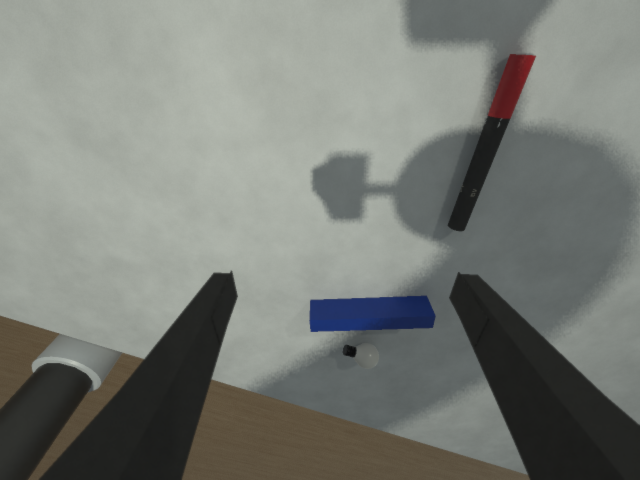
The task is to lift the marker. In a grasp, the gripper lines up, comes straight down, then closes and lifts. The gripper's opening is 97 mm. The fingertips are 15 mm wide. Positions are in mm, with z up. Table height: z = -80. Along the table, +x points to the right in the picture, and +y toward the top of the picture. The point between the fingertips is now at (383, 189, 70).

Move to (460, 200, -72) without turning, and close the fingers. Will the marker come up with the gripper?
No.

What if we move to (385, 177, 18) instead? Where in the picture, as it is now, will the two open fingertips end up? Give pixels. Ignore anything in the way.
(263, 242) and (418, 243)

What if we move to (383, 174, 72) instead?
(239, 309) and (446, 311)

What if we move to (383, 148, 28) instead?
(262, 286) and (411, 287)

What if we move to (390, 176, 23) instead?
(270, 247) and (428, 248)

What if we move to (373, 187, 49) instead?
(228, 258) and (416, 259)

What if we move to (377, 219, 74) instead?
(205, 231) and (461, 232)

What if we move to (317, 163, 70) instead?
(111, 322) and (305, 323)

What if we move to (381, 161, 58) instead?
(245, 306) and (426, 307)
